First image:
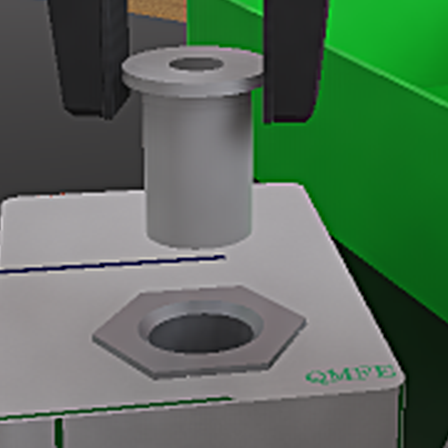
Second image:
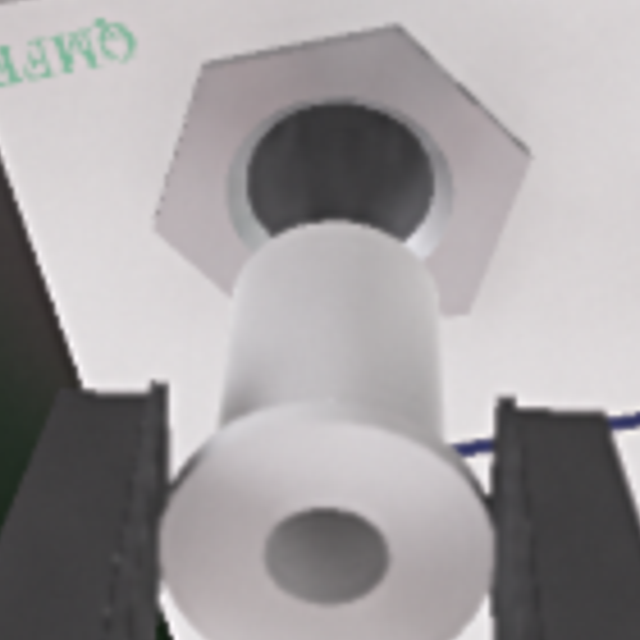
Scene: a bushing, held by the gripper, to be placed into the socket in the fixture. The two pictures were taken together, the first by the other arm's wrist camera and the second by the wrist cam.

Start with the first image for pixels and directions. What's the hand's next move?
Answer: It's lined up and straight, so guide it straight in.
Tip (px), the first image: [199, 229]
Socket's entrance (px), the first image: [201, 325]
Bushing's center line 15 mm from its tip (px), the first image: [198, 135]
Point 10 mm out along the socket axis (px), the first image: [200, 265]
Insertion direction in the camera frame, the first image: [-0.02, 0.96, 0.28]
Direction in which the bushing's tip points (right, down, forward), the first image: [-0.02, 0.96, 0.28]
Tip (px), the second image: [335, 309]
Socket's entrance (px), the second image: [339, 195]
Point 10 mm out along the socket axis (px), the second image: [337, 264]
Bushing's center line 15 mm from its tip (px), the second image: [330, 441]
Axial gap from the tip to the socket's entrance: 16.0 mm
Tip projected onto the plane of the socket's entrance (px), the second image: [339, 194]
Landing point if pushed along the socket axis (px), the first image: [201, 326]
